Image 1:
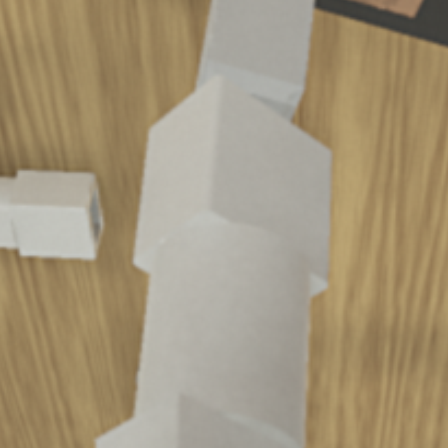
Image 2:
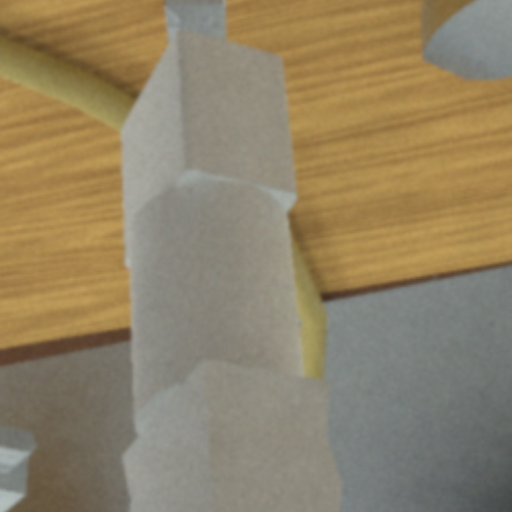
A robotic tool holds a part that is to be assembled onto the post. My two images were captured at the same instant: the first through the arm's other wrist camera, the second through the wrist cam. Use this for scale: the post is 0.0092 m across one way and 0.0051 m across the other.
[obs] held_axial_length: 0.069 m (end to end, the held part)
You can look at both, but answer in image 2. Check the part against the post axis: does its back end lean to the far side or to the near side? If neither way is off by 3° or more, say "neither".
near side
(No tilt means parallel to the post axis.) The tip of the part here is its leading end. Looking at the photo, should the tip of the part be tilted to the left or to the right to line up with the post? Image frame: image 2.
To the right.
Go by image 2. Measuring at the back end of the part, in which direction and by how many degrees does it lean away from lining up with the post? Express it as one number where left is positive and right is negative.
-3°
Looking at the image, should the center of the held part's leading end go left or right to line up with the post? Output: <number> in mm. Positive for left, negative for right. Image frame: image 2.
0.2
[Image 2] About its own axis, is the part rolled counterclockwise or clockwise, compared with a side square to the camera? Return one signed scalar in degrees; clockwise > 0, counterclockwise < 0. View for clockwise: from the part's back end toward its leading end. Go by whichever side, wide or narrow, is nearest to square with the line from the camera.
26
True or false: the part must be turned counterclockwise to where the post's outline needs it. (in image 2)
True
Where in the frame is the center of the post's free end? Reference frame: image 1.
(246, 103)
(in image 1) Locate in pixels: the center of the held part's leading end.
(241, 140)
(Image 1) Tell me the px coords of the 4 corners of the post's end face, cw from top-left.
(207, 71), (300, 98), (284, 134), (194, 109)
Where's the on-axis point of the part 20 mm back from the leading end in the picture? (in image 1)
(227, 323)
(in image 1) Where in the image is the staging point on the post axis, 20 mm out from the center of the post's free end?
(222, 267)
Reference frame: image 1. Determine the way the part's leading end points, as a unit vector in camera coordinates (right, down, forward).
[0.08, -0.87, 0.48]
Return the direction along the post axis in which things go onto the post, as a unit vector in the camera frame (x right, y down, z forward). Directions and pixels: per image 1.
[0.13, -0.83, 0.54]
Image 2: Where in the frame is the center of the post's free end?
(196, 52)
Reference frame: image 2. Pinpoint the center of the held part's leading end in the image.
(199, 93)
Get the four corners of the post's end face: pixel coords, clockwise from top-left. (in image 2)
(167, 19), (220, 18), (224, 83), (174, 84)
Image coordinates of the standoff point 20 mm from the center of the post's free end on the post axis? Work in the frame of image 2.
(195, 244)
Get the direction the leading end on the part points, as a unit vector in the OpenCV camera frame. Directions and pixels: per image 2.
[-0.06, -0.88, 0.47]
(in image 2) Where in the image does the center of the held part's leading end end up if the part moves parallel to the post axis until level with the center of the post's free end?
(199, 52)
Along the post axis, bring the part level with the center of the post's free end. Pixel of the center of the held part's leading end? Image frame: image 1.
(246, 105)
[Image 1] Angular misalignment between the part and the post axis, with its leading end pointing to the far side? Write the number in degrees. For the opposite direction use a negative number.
-4
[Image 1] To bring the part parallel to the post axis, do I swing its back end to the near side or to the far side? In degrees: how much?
4° to the near side
